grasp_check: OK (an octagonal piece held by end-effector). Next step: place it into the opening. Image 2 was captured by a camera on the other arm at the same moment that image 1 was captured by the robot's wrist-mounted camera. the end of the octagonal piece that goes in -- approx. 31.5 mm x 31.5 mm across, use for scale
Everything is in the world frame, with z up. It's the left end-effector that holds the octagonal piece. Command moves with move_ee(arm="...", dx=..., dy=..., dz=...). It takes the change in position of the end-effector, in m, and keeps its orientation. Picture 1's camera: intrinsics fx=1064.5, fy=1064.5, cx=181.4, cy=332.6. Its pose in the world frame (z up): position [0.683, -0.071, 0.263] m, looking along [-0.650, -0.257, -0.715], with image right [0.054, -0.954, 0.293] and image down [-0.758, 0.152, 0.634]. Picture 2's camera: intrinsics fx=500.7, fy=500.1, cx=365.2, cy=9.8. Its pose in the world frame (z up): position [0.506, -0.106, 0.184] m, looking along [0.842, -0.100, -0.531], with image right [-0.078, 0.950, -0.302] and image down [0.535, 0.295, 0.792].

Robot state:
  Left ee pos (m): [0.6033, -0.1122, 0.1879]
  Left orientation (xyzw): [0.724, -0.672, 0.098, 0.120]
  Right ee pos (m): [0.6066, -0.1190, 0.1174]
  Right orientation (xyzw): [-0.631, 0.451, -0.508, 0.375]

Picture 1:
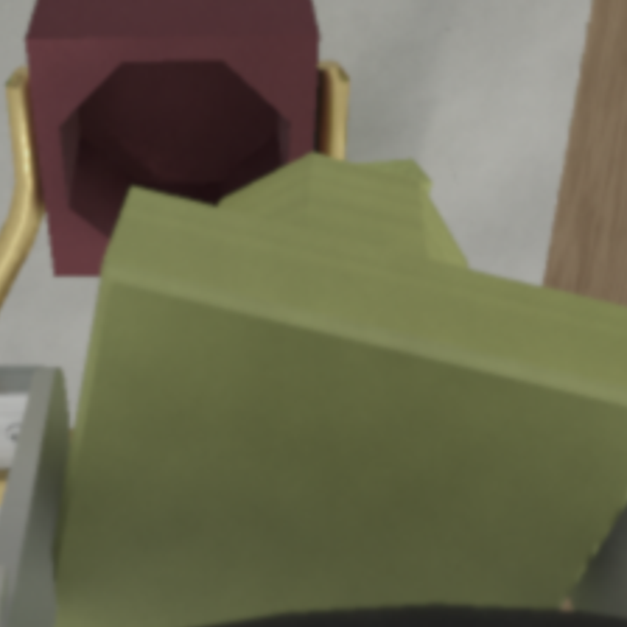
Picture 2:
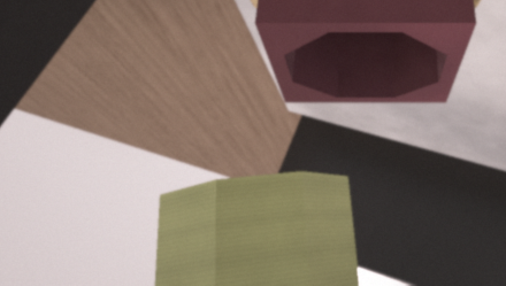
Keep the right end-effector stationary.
move_ee(arm="right", dx=0.0000, dy=0.0000, dz=0.0000)

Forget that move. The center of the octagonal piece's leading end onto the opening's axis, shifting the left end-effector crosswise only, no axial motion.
move_ee(arm="left", dx=-0.0001, dy=0.0190, dz=-0.0061)
